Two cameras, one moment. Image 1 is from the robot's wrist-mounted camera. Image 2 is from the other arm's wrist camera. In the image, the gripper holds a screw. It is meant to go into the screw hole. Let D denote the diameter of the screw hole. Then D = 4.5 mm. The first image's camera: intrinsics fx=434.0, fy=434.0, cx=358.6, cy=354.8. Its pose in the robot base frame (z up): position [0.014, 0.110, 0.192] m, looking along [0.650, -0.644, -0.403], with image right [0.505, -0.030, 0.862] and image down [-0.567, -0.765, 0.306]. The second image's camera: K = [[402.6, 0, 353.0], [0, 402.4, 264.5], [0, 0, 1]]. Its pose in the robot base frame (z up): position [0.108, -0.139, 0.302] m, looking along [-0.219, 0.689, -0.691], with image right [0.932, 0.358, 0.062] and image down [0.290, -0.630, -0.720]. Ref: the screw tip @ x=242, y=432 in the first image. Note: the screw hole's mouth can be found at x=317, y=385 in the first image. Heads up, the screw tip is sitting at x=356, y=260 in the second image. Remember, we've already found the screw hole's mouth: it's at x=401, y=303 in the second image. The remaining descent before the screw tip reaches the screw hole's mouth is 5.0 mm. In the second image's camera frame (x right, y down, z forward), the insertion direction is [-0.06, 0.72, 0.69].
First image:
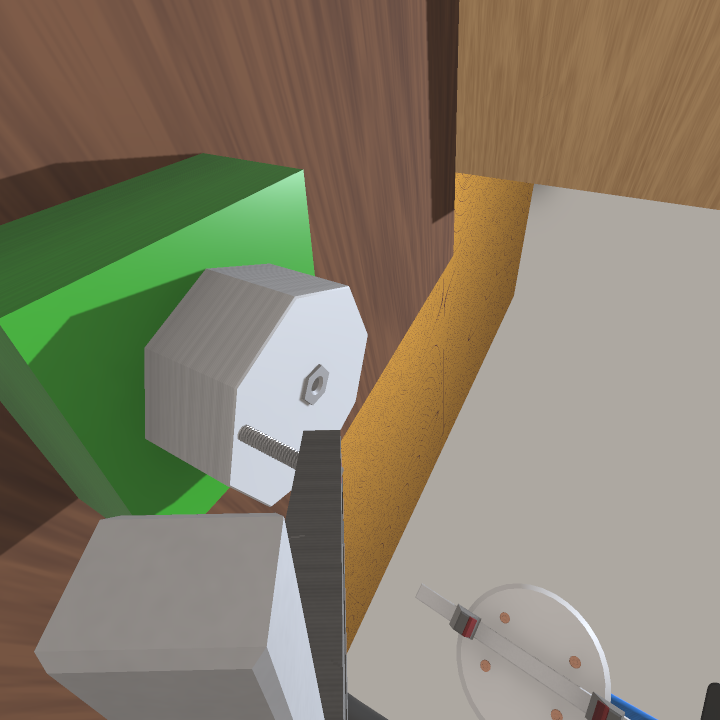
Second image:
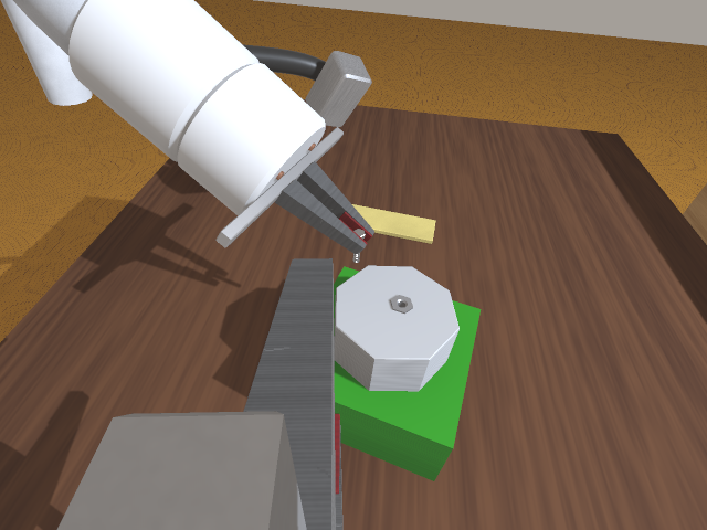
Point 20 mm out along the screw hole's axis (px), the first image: x=373, y=408
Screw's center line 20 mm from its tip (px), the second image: x=358, y=238
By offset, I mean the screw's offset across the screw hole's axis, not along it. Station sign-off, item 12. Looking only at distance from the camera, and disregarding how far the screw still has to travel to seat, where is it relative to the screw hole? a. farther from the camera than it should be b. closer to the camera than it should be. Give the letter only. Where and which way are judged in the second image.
a
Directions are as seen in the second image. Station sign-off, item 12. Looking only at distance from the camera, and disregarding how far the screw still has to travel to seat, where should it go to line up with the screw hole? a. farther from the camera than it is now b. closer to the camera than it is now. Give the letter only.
b
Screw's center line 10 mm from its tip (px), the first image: x=278, y=450
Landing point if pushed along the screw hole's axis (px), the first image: x=226, y=423
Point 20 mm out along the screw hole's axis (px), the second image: x=407, y=279
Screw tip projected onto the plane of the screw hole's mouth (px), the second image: x=355, y=266
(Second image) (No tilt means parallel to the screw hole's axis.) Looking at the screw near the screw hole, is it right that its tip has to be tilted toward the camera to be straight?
Yes
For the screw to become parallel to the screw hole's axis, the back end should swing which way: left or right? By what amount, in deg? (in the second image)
Left, 1 degree
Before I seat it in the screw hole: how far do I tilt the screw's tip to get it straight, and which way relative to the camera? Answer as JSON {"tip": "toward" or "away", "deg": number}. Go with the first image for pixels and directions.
{"tip": "away", "deg": 7}
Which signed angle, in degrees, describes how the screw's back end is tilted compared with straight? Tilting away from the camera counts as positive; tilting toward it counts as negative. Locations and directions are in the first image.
+7°
